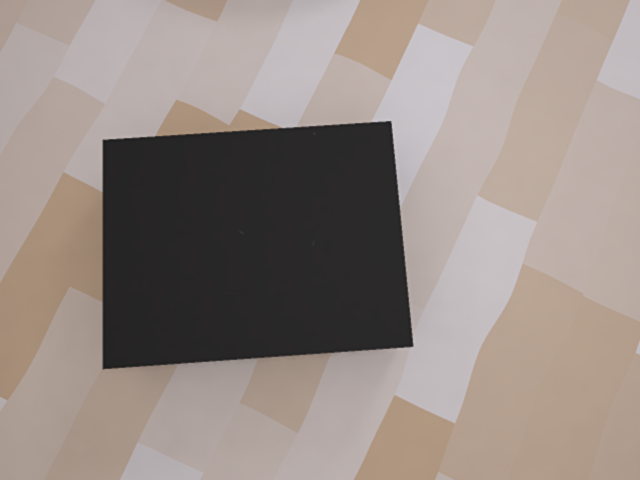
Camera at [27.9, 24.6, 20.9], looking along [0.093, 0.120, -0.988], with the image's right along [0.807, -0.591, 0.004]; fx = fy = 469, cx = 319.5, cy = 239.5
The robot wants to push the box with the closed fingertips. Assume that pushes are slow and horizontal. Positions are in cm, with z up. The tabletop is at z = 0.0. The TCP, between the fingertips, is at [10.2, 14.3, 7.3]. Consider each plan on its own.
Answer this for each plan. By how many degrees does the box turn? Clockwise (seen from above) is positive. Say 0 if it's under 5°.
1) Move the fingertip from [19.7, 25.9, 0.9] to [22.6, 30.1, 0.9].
26
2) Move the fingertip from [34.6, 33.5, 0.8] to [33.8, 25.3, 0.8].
30
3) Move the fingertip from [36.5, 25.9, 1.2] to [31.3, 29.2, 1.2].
-16
